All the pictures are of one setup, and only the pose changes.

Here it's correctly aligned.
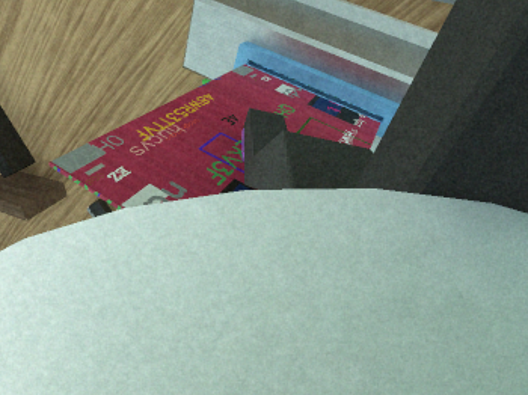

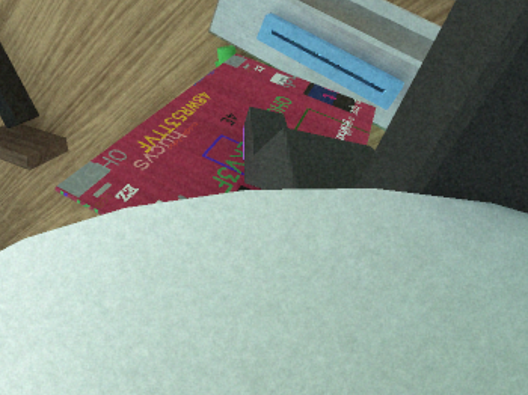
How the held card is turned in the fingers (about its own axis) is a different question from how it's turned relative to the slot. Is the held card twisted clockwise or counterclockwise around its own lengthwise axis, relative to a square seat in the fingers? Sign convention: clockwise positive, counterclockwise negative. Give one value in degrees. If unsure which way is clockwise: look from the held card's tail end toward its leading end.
0

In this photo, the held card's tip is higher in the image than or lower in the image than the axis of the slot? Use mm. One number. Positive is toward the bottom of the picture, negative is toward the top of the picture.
0.2

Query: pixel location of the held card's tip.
(302, 80)

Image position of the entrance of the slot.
(325, 60)

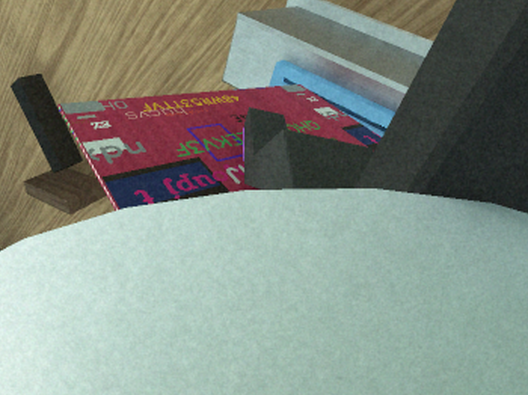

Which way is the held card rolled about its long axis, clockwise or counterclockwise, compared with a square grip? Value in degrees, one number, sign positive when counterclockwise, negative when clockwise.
2

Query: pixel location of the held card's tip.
(353, 120)

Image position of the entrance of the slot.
(343, 110)

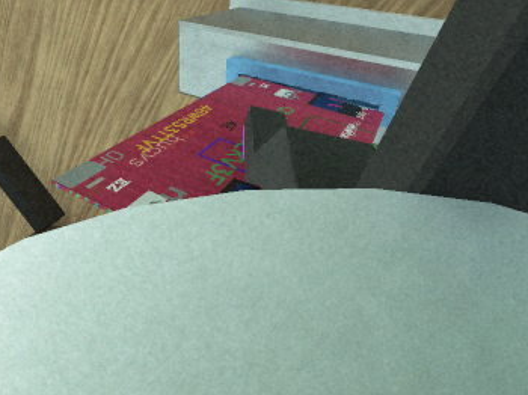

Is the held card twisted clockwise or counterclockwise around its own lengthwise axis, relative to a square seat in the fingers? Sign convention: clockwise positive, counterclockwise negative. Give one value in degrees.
-9

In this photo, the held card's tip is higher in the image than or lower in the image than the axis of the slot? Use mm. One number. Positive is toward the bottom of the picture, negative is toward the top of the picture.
0.2

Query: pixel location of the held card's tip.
(308, 93)

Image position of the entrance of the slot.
(303, 90)

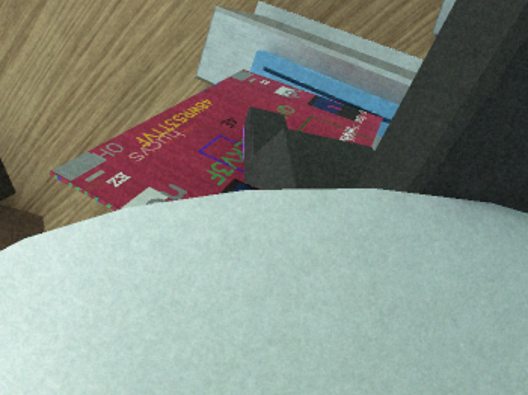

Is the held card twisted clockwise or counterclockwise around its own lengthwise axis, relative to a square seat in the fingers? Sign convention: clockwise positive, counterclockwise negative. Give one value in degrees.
-4

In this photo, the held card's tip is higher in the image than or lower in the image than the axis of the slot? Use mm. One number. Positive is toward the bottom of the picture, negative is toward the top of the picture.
-1.6

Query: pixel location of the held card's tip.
(308, 93)

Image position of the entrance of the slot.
(326, 95)

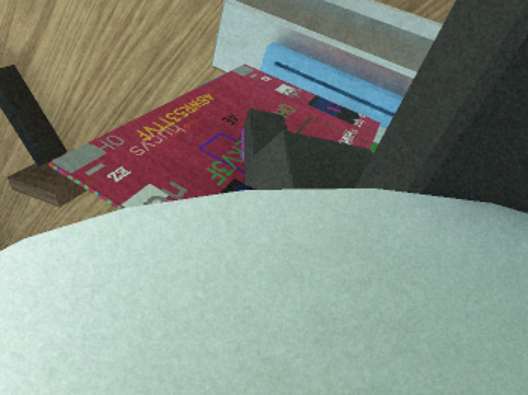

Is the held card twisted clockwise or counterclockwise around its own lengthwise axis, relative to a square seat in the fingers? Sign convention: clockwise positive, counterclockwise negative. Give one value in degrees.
0

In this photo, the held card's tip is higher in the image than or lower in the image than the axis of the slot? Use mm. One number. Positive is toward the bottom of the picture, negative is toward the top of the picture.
-2.1

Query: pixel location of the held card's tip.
(308, 92)

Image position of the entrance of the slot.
(336, 90)
